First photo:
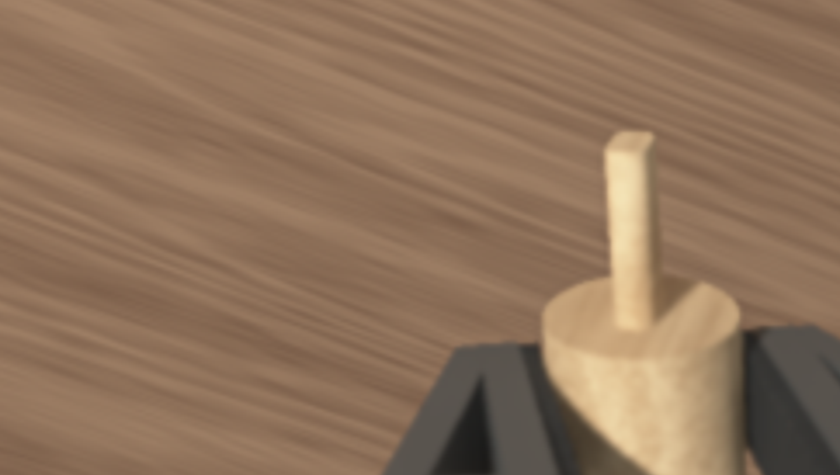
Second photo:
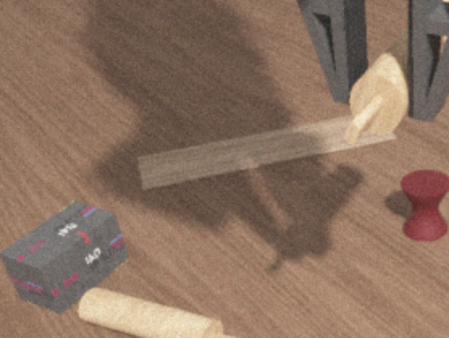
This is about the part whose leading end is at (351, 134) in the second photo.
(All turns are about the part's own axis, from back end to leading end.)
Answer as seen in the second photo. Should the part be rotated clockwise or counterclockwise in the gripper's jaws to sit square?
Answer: counterclockwise
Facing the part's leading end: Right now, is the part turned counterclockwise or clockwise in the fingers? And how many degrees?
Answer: 21 degrees clockwise
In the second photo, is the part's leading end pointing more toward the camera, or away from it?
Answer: toward
